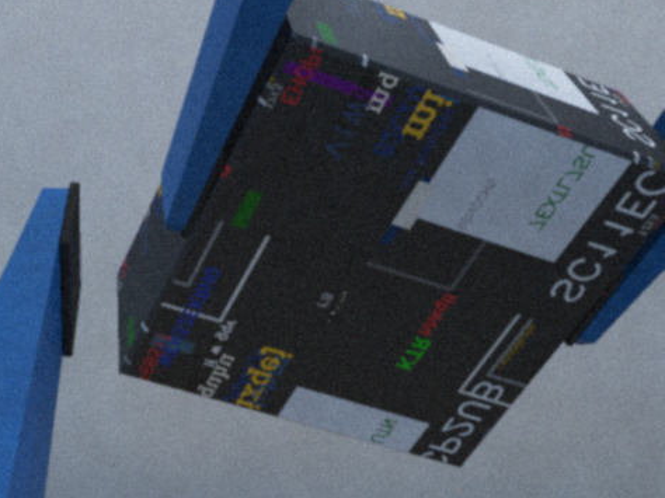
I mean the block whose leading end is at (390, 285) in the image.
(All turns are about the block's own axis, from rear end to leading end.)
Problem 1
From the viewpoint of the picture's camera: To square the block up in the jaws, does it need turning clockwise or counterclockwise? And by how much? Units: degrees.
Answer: 2° counterclockwise
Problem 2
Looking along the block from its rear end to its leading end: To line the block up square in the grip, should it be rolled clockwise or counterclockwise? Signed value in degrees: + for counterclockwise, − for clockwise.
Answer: -2
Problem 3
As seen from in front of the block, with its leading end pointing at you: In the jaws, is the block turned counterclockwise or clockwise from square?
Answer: clockwise
